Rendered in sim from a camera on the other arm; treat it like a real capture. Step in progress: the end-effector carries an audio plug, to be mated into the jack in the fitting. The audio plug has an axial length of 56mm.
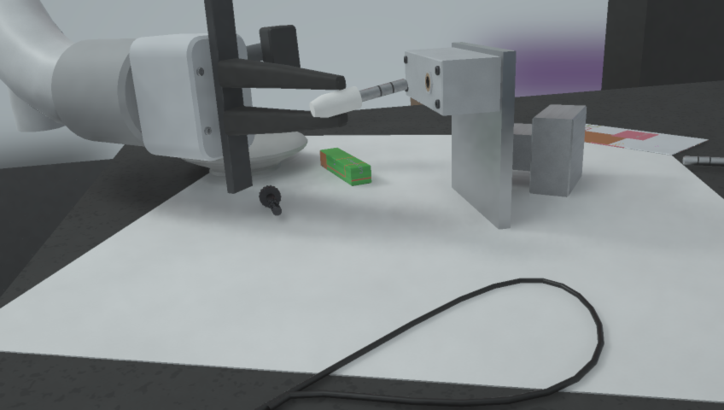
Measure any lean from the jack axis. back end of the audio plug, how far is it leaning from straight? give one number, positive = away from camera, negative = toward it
-11.6°
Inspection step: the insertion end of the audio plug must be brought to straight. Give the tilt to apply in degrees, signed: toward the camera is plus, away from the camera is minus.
11.6°
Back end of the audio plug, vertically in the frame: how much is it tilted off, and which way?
10.2°, down
